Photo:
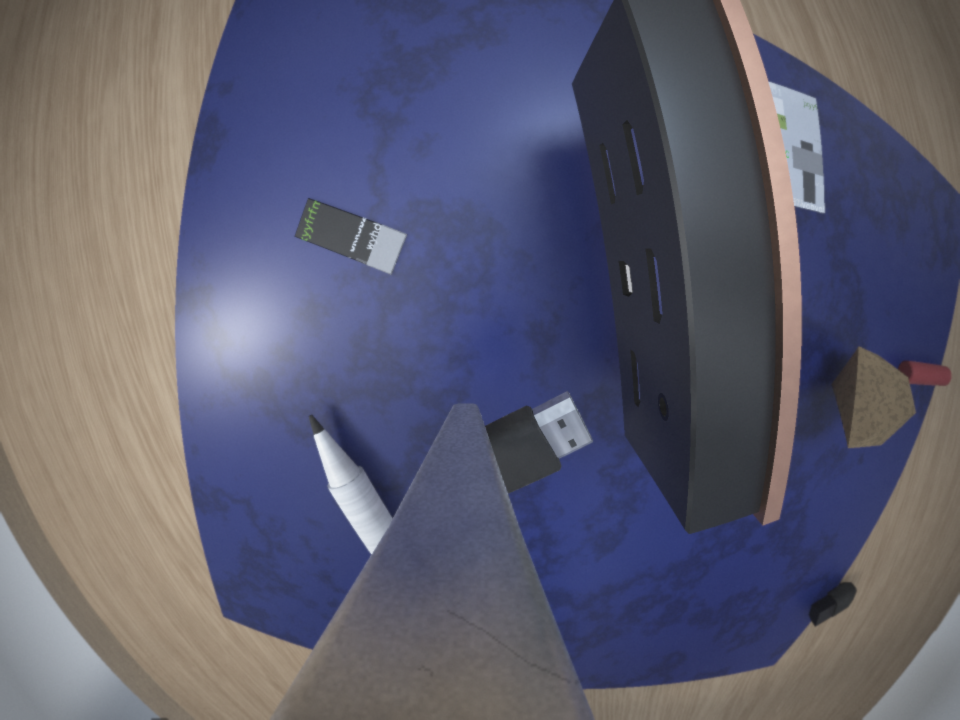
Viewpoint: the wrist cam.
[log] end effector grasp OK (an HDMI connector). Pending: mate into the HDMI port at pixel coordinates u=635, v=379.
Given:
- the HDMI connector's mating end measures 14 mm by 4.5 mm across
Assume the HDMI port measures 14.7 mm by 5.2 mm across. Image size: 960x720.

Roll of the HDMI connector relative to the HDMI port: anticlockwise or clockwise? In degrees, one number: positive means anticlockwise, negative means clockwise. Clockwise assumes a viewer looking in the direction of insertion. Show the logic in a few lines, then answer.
Across its tip, its midline runs from (570, 395) to (593, 440)
Matched to the HDMI port, that would run from (569, 393) to (594, 443)
So it's rolled about 11° clockwise
Final answer: -11
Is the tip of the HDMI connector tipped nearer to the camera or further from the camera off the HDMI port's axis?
Nearer
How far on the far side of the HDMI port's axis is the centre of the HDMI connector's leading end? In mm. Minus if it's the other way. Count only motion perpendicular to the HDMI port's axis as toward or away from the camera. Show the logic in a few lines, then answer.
Tip at (582, 419), HDMI port at (635, 379)
Gap along the axis ≈ 16.6 mm
Pushed straight in, it lands at (652, 405)
Its miss has a component of 12.1 px nearer to the camera
Scale that way ≈ 1.22 px/mm
Offset = 12.1 / 1.22 = 9.9 mm
Final answer: -9.9
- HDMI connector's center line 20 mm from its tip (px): (502, 458)
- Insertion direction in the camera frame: [0.98, -0.17, -0.08]
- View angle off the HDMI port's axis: 74°
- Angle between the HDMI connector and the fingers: 86°
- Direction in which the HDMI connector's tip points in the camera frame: [0.87, -0.46, -0.17]
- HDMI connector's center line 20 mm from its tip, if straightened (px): (493, 434)
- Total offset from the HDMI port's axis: 11.9 mm
